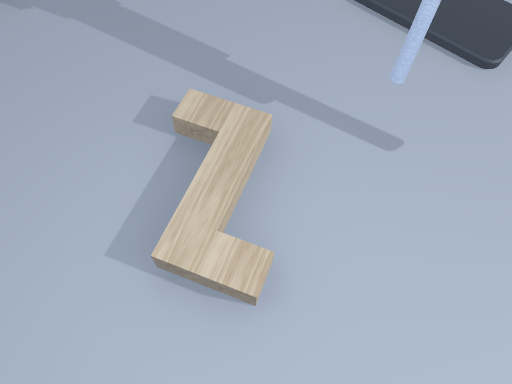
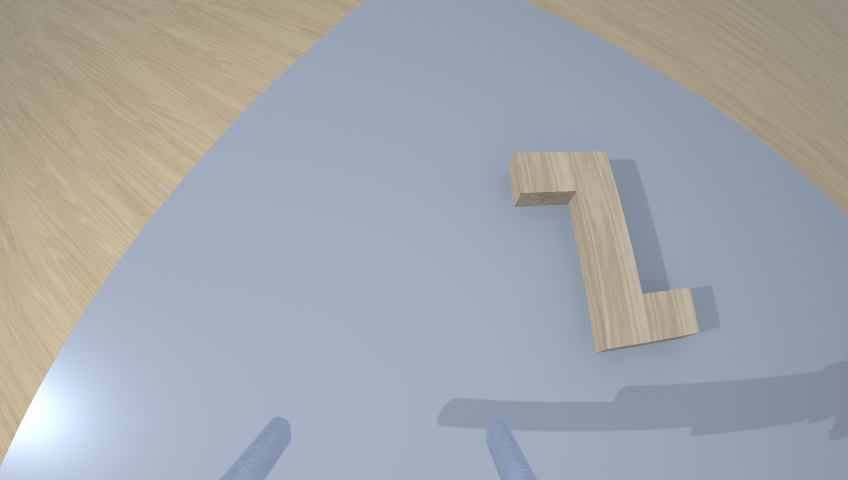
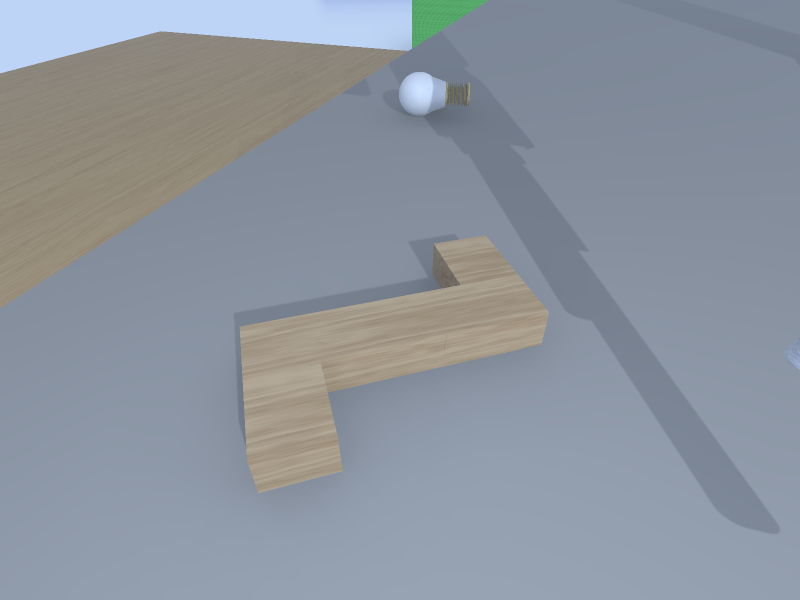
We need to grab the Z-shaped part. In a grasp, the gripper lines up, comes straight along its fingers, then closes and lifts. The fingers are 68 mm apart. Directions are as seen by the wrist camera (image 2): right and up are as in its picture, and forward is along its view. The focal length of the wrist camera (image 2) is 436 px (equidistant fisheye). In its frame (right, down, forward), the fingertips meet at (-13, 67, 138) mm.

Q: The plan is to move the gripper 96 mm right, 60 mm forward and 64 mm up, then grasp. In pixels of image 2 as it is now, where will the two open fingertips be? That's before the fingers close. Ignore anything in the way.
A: (530, 247) and (656, 246)

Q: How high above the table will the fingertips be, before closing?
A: 8 mm

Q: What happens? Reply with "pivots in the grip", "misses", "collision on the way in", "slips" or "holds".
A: holds

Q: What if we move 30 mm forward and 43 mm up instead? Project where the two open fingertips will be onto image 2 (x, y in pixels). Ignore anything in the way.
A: (306, 300) and (478, 301)

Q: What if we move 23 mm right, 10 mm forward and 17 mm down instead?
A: (360, 464) and (539, 459)

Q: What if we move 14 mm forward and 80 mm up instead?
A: (294, 204) and (484, 203)
